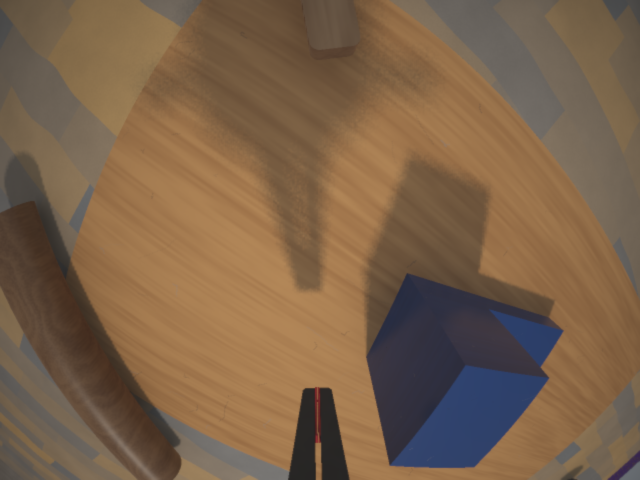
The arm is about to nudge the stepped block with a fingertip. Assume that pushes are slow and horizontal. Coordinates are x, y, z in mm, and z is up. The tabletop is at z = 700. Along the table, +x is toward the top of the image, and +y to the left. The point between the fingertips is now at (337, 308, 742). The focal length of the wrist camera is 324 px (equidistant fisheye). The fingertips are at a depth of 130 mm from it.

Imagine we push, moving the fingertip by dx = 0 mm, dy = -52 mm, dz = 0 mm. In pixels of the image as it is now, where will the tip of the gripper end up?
(431, 384)

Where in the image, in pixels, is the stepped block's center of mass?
(461, 363)

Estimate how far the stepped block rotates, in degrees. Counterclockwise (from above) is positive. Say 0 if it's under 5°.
0
